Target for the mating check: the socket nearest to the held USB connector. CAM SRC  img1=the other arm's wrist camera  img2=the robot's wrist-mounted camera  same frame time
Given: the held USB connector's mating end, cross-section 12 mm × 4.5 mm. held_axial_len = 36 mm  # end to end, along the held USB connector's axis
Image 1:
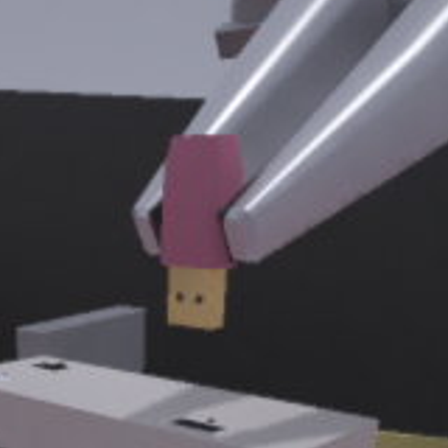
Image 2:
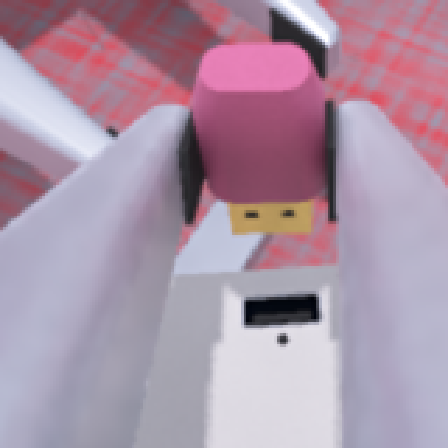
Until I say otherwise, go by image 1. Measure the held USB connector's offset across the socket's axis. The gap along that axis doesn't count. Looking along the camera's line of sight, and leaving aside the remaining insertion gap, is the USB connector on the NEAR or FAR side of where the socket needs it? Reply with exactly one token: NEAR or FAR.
NEAR
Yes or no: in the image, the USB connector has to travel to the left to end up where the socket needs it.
No
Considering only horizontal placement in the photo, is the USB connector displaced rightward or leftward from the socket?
It's displaced leftward.
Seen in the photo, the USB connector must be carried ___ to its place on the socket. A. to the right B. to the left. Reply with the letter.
A
